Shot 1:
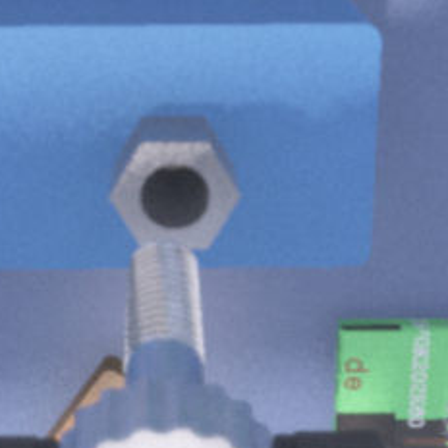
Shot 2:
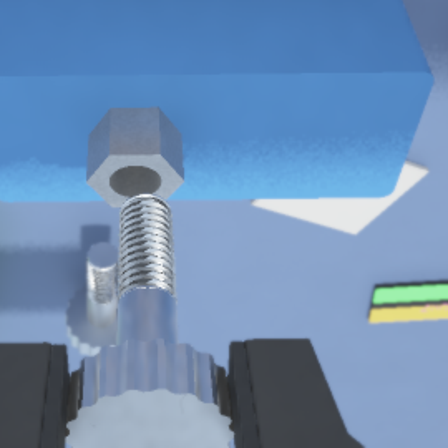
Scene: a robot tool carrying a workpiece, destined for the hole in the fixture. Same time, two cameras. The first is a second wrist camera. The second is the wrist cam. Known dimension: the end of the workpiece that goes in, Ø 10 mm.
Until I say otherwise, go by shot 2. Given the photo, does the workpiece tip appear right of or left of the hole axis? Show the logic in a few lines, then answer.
Tip at (145, 210), hole at (135, 181)
Gap along the axis ≈ 11.1 mm
Pushed straight in, it lands at (144, 163)
Its miss has a component of 9.8 px right
Scale that way ≈ 4.99 px/mm
Offset = 9.8 / 4.99 = 2.0 mm
Final answer: Right

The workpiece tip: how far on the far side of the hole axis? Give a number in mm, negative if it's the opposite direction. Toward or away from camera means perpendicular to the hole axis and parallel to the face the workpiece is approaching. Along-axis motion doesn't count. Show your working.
Shot 2: tip at (145, 210), hole at (135, 181)
Shot 1: tip at (162, 266), hole at (174, 196)
Let g be the gap along the axis, d the offset away from shot 2's camera, and s the offset to the right in shot 2
s ≈ 2.0 mm
In shot 2 it looks 5.3 mm out along the axis: 0.8 g + 0.6 d = 5.3
In shot 1 it looks 9.7 mm out along the axis: 0.4 g - 0.92 d - 0.04 s = 9.7
Solving: g = 11.0 mm, d = -5.8 mm
Final answer: -5.8

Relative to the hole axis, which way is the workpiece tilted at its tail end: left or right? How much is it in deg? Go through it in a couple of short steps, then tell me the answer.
Tip at (145, 210)
30 mm back along its center line: (148, 354)
If it were straight, that would be at (148, 369)
The difference has a component of 0.1 px left
At about 6.38 px/mm, that's 0.1 / 6.38 = 0.0 mm
Its tail end leans asin(0.0 / 30) = 0° that way
Final answer: 0°

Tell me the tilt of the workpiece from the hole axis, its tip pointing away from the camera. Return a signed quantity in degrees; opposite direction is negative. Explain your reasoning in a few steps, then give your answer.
Tip at (145, 210)
30 mm back along its center line: (148, 354)
If it were straight, that would be at (148, 369)
The difference has a component of 13.3 px closer to the camera
At about 2.87 px/mm, that's 13.3 / 2.87 = 4.6 mm
Its tail end leans asin(4.6 / 30) = 9° that way, so its tip points farther from the camera
Final answer: +9
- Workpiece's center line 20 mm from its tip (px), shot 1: (164, 363)
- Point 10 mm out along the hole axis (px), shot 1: (176, 225)
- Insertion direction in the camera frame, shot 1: [0.00, -0.25, 0.97]
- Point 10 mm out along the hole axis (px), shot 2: (135, 223)
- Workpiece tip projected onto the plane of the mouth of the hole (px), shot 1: (162, 232)
